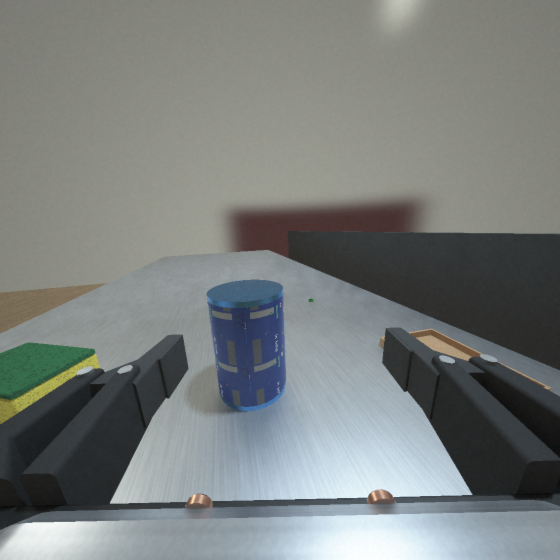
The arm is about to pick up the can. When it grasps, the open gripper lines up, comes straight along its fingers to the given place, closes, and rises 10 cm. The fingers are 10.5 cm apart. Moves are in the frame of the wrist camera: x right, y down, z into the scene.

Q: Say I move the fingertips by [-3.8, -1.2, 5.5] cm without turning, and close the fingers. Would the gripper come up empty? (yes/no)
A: yes

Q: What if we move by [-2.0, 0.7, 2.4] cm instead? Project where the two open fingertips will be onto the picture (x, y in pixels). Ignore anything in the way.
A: [173, 348] and [333, 343]

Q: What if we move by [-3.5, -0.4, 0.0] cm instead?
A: [119, 344] and [316, 338]
